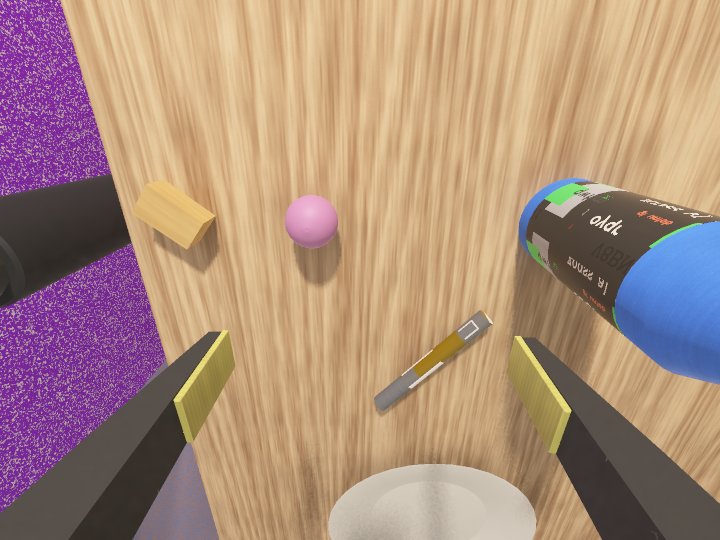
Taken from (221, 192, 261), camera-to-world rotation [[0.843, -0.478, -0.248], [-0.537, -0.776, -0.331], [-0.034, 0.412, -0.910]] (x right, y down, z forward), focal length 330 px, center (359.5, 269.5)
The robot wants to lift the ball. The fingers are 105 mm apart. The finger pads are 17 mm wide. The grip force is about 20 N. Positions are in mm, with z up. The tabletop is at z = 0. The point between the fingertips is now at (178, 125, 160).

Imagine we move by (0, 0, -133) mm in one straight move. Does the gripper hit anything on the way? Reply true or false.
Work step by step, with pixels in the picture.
Path of the gripper's tip: (369, 351) to (370, 237)
Height above the table: 160 mm to 27 mm
After 123 mm, a finger hits the ball at (296, 230).
Answer: true

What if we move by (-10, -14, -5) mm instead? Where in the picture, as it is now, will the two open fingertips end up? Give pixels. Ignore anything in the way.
(240, 374) and (494, 380)

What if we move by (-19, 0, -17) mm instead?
(214, 342) and (452, 347)

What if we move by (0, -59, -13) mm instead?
(324, 416) and (547, 422)

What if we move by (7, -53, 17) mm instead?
(320, 464) and (599, 473)

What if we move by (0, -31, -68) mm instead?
(309, 313) and (486, 316)

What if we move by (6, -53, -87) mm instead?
(341, 319) and (499, 321)
